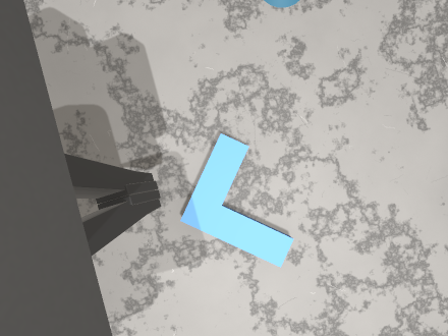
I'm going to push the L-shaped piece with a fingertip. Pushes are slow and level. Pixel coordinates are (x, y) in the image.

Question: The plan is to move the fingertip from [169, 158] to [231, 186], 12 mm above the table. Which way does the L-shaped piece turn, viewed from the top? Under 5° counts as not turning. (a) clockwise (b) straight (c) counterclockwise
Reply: a
